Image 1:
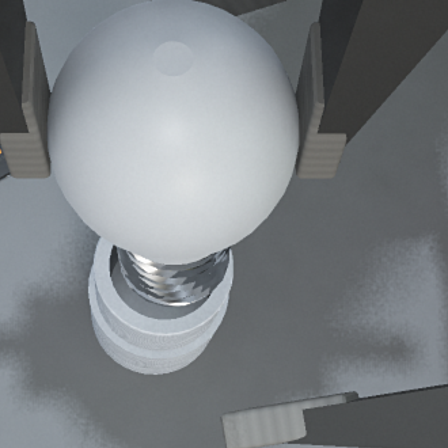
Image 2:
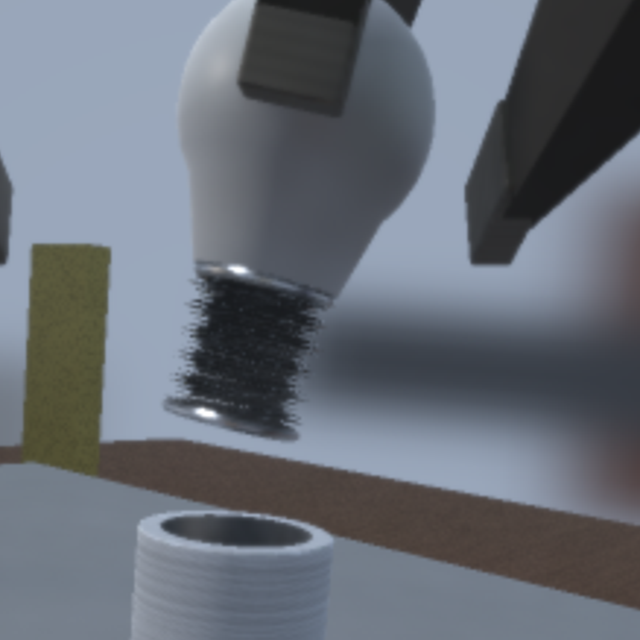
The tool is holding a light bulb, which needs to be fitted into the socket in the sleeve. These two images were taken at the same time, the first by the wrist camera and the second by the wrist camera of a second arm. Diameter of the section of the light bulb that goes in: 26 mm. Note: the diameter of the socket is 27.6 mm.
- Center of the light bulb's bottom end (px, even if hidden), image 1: (173, 257)
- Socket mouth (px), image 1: (164, 265)
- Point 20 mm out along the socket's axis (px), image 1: (168, 244)
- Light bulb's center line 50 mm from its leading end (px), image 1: (173, 145)
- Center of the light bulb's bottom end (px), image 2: (229, 425)
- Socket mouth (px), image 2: (236, 529)
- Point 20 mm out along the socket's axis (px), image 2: (245, 419)
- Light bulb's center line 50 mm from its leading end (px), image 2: (299, 142)
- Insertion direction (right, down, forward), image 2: [-0.08, 0.99, 0.14]
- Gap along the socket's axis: 18.8 mm
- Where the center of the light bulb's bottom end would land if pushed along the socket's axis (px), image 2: (221, 529)
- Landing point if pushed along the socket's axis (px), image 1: (169, 275)
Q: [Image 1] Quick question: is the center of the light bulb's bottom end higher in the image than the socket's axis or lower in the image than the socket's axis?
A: Lower
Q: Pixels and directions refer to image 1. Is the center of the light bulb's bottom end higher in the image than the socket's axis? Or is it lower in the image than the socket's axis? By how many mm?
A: Lower, 2.5 mm
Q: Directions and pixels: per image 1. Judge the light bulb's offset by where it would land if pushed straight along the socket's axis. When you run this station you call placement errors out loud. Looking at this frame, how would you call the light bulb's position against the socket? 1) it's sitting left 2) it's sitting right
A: 2
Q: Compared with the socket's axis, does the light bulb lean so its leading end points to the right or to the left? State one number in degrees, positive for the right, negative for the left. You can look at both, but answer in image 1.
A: 4
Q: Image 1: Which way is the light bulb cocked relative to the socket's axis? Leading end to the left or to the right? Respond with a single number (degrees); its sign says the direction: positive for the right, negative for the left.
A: 4
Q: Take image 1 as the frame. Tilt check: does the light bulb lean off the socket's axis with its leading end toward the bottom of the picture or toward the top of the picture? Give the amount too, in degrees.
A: Down, 9°
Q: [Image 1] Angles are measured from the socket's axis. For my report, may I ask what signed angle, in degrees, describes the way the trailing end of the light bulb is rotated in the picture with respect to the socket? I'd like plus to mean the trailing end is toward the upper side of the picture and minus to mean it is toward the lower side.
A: +9°
